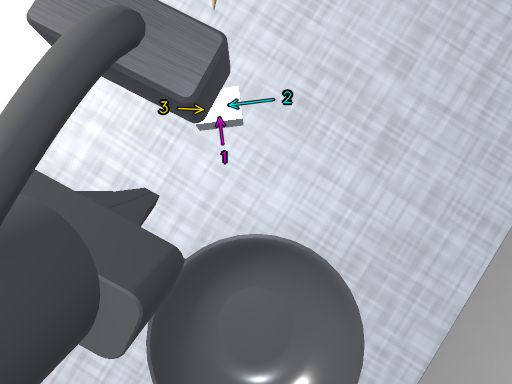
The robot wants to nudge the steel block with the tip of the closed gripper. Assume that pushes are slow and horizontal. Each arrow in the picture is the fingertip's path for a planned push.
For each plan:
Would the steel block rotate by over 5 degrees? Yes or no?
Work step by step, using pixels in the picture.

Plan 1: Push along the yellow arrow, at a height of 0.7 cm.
Center of mass: (218, 109)
Path: (177, 108) to (203, 109)
Looking along the push, its line passes 0.1 cm left of the center of mass.
That leaves almost no lever to turn it.
Answer: No
